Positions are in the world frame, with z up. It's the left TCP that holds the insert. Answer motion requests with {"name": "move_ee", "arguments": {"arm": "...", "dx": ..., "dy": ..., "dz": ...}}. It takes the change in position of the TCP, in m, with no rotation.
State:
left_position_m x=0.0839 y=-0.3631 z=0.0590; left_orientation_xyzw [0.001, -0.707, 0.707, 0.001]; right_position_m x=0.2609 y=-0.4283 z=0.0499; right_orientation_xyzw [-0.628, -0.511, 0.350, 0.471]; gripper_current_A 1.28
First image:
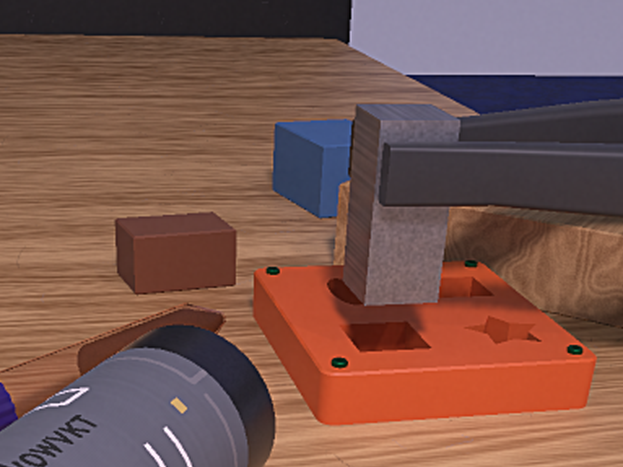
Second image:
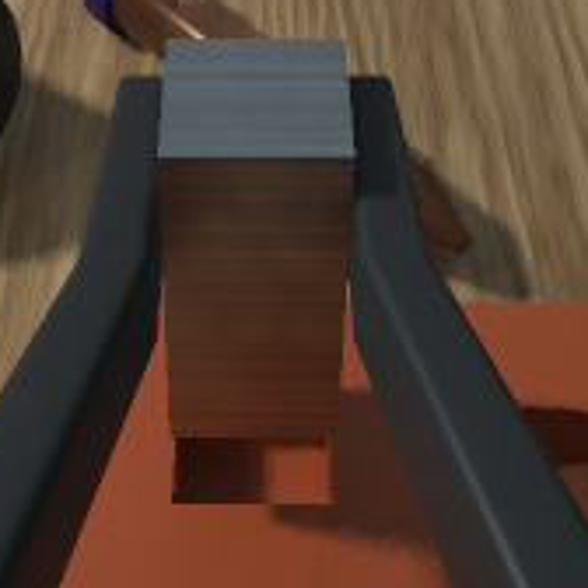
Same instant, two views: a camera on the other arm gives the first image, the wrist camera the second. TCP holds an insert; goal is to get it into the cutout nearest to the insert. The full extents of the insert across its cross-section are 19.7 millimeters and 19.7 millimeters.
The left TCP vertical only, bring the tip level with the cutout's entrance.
{"name": "move_ee", "arguments": {"arm": "left", "dx": 0.0000, "dy": 0.0000, "dz": -0.0124}}
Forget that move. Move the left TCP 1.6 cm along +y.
{"name": "move_ee", "arguments": {"arm": "left", "dx": 0.0000, "dy": 0.0160, "dz": 0.0000}}
